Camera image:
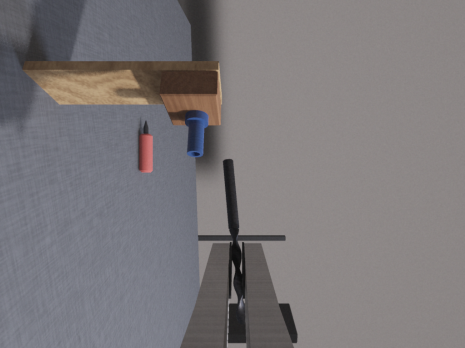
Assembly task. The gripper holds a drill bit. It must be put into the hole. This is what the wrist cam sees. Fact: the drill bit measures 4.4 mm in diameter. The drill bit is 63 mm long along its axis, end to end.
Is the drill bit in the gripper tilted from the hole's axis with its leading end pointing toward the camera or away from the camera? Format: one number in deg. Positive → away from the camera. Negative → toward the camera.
-8
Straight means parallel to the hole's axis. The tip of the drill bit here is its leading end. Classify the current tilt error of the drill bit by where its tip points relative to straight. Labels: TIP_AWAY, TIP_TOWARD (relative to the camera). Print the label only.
TIP_TOWARD
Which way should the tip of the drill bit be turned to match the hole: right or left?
Right
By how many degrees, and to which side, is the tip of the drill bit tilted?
6° to the left
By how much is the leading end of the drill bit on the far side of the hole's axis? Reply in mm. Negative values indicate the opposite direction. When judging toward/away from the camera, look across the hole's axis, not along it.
-19.0
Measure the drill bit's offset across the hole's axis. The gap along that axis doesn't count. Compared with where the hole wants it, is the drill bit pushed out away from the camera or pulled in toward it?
Pulled in
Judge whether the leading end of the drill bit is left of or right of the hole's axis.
right
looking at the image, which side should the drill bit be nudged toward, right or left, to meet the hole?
left
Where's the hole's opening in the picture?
(194, 154)
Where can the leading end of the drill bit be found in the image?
(227, 159)
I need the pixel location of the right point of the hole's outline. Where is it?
(199, 154)
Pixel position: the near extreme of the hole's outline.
(194, 152)
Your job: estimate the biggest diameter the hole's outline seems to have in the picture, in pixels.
10 px
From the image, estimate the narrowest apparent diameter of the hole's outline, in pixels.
4 px
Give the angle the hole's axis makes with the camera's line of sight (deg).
67°
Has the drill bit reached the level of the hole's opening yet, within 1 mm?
no
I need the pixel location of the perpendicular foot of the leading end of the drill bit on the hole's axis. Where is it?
(193, 173)
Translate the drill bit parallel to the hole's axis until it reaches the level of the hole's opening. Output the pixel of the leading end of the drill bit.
(228, 138)
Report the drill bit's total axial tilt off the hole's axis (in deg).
10°
